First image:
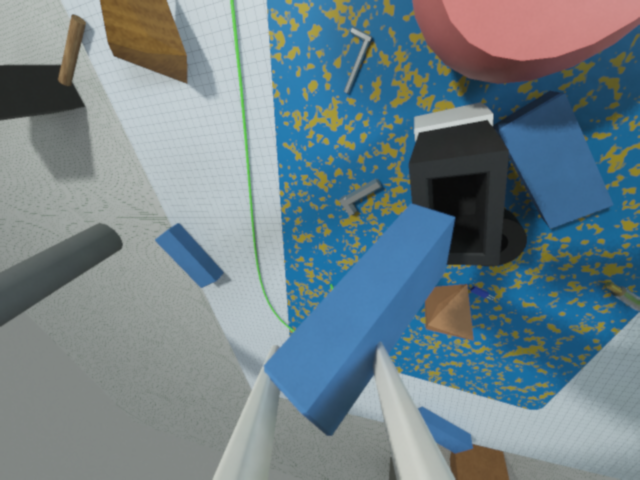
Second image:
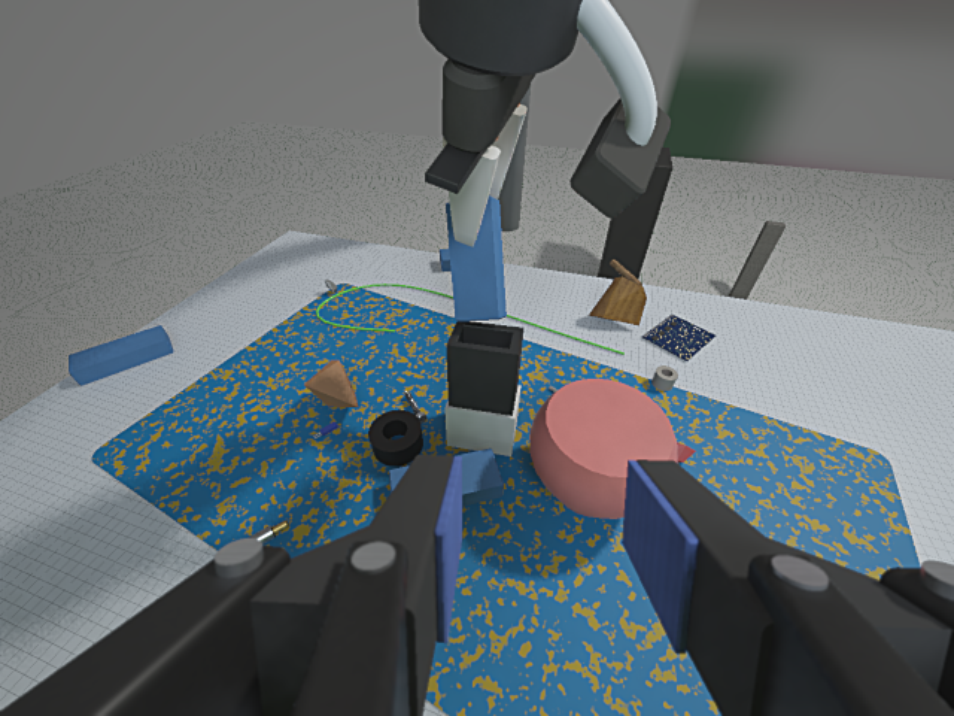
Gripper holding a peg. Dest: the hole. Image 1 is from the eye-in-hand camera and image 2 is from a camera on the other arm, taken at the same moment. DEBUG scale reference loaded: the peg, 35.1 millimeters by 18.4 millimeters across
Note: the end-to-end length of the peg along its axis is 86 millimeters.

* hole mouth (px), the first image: (456, 218)
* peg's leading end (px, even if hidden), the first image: (430, 238)
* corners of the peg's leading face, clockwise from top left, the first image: (414, 204), (452, 216), (444, 267), (412, 254)
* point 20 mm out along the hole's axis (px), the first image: (458, 242)
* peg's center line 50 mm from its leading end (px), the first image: (364, 321)
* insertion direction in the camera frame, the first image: [0.36, -0.53, 0.77]
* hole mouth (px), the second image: (485, 336)
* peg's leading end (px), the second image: (481, 319)
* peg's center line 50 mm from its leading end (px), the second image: (476, 252)
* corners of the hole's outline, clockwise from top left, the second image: (463, 325), (512, 331), (508, 348), (456, 341)
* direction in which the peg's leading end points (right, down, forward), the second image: [0.08, 0.98, 0.18]
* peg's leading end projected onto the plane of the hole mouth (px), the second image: (481, 327)
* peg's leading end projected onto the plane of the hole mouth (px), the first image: (430, 229)
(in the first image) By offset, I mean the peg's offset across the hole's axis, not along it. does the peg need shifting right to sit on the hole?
yes
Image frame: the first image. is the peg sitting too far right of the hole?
no
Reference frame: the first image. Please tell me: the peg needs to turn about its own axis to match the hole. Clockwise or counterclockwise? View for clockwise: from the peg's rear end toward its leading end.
counterclockwise
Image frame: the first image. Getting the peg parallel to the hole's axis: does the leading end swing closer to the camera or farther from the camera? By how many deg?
farther, 12.0°
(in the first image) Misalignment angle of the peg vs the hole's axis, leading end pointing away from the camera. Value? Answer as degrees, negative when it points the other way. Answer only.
-12.0
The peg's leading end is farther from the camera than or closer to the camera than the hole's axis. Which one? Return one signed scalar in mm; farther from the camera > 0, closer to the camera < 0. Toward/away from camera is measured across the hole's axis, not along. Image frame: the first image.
6
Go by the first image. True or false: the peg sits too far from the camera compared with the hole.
True
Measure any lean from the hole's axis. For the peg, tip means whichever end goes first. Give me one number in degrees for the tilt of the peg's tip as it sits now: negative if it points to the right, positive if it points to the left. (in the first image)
-25.2°
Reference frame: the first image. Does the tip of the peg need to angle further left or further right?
Further left
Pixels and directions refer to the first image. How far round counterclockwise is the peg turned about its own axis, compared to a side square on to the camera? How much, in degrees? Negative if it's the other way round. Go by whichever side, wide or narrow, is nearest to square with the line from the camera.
20.7
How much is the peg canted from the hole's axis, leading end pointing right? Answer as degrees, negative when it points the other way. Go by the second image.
5.9
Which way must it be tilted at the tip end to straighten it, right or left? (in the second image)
left
